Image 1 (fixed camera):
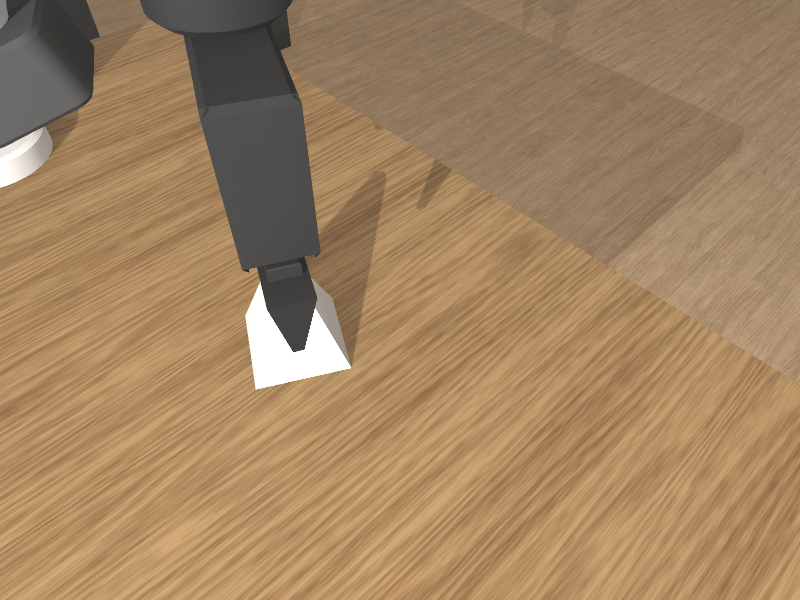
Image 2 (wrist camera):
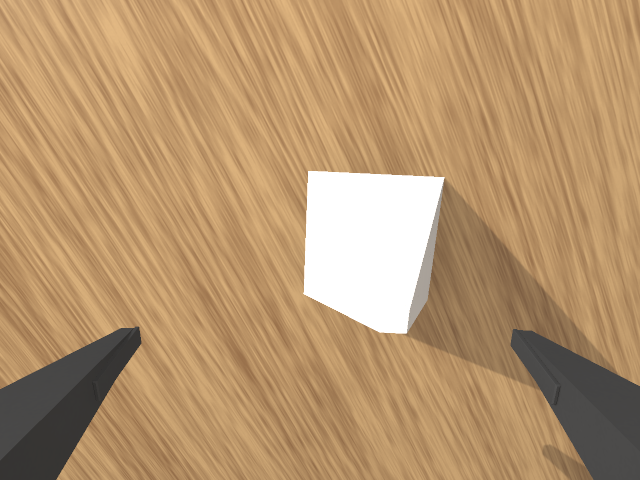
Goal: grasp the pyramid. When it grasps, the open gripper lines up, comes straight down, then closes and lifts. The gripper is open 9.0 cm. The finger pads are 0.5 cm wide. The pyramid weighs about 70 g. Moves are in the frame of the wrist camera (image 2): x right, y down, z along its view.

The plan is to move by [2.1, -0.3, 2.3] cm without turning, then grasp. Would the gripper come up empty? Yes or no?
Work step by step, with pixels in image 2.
Open fingertips: [242, 309] and [549, 311]
Their height above the table: 5.9 cm
Way in: clear.
The fingers overlap it by 1.0 cm from their tips.
Width at the pads: 1.3 cm
Once gripped, the pads press on it about 20° from head-on.
Weight: about 70 g
Center of mass: [375, 255], 0.2 cm horizontally from the middle of where it's gripped
The pads can hold that.
Answer: No

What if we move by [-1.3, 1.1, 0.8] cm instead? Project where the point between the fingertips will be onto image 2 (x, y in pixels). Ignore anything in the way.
[274, 369]

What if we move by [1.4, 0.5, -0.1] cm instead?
[384, 359]
